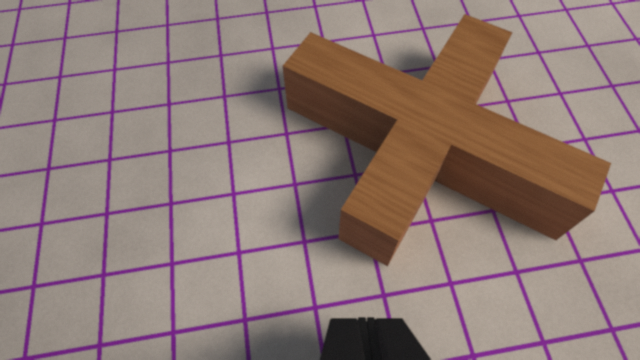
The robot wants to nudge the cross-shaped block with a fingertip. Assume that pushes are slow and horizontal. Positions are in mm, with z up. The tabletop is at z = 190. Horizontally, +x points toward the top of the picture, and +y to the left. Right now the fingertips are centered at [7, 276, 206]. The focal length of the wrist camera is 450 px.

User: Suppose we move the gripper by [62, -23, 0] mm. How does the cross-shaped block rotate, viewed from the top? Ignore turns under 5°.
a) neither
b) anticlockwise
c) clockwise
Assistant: a
